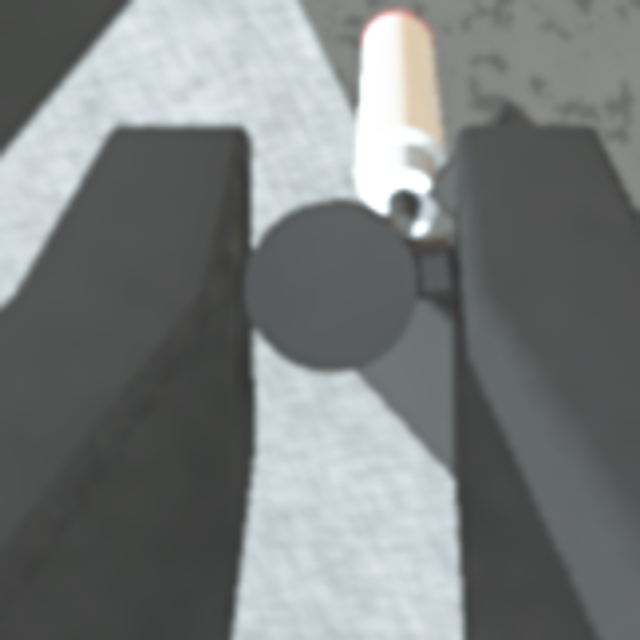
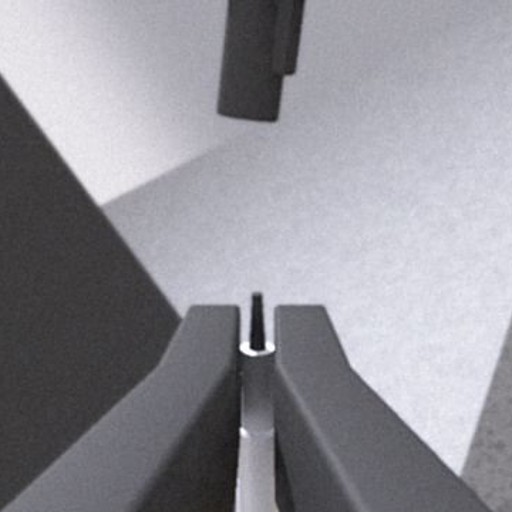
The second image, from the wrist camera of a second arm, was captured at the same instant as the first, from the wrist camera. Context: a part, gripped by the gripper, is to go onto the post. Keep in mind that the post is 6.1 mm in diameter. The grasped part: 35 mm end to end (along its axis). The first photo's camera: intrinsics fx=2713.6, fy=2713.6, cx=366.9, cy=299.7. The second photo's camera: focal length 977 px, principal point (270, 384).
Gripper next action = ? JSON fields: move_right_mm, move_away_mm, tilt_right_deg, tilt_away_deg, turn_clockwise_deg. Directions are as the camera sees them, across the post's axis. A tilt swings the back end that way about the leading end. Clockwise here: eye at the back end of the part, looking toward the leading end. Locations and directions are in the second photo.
{"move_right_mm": 1.3, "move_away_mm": -4.8, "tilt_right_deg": -7, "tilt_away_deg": -7, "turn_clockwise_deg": 0}
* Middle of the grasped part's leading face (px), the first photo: (341, 268)
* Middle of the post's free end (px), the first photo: (404, 226)
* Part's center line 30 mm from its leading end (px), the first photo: (332, 283)
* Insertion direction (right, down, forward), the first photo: [0.01, -0.22, 0.98]
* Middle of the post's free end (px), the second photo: (257, 293)
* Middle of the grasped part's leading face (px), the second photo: (247, 118)
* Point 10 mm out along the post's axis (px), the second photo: (256, 233)
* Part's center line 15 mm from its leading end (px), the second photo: (259, 13)
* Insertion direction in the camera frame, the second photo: [0.00, 0.89, 0.45]
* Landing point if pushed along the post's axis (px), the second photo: (248, 282)
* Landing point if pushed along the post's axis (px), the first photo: (347, 198)

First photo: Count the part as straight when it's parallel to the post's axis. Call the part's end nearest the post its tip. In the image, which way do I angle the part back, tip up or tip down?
Tip up

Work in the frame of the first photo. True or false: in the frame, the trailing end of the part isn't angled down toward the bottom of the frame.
True
